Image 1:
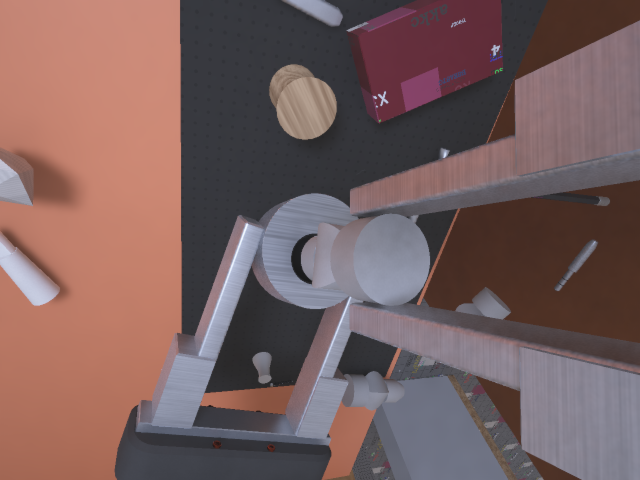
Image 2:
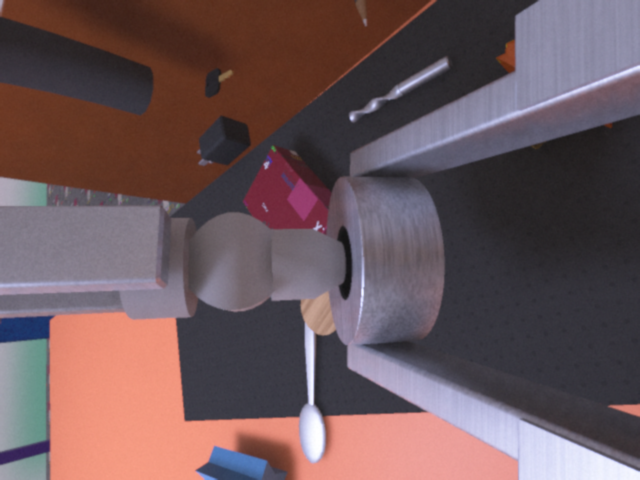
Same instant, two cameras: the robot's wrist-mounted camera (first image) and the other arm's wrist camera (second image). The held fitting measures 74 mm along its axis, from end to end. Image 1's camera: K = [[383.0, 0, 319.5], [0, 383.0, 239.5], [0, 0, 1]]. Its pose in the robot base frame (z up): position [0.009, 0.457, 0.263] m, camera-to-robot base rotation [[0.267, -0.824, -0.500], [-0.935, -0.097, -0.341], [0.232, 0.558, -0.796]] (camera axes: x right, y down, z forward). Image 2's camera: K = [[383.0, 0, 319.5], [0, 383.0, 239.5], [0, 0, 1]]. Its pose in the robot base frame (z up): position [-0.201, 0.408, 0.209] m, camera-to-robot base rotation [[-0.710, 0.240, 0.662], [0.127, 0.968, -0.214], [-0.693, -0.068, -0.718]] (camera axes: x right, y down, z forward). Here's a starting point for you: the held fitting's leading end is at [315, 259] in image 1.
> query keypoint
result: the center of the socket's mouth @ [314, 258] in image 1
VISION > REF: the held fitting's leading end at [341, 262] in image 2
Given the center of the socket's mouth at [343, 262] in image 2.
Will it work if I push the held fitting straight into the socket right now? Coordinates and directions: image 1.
Yes. It's lined up and straight, so slide it straight in.
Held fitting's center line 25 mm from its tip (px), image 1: [335, 259]
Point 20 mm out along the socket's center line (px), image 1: [330, 259]
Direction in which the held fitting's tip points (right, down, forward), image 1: [-0.41, 0.04, 0.91]
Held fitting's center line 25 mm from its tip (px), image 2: [275, 264]
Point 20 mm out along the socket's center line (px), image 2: [291, 264]
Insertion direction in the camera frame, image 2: [0.99, -0.02, 0.16]
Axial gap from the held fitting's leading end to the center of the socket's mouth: 1 mm
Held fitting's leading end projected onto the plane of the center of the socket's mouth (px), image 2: [343, 262]
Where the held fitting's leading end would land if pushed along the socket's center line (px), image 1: [314, 259]
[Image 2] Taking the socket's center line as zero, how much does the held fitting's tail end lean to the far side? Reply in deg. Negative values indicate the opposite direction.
0
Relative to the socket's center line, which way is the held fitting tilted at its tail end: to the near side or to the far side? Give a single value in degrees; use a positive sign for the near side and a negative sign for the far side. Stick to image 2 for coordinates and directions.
0
